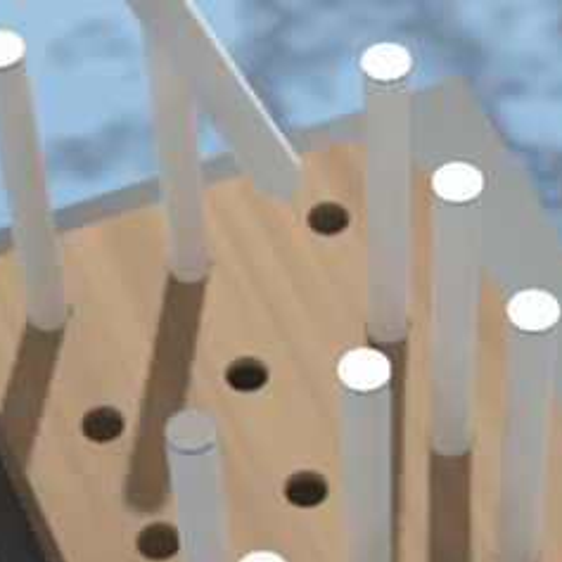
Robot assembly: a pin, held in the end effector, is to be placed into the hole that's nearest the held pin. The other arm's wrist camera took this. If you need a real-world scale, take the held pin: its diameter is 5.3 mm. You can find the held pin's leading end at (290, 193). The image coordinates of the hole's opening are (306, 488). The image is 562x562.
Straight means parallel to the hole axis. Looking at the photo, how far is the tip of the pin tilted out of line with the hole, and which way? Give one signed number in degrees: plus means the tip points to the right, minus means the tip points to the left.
23°
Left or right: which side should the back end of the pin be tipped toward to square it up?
Right
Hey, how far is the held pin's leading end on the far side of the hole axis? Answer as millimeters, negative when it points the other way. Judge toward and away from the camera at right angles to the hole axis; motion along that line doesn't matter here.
0.0
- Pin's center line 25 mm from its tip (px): (180, 33)
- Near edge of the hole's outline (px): (307, 506)
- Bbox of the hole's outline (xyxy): [284, 471, 328, 507]
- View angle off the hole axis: 37°
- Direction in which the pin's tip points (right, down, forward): [0.40, 0.38, 0.83]
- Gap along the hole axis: 51.9 mm
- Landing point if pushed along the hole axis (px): (306, 489)
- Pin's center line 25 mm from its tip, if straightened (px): (280, 10)
